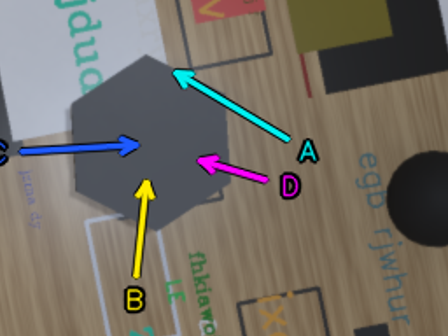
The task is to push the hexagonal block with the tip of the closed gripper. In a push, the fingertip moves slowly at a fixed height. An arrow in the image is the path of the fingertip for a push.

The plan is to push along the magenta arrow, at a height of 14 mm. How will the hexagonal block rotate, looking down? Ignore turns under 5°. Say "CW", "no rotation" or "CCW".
no rotation
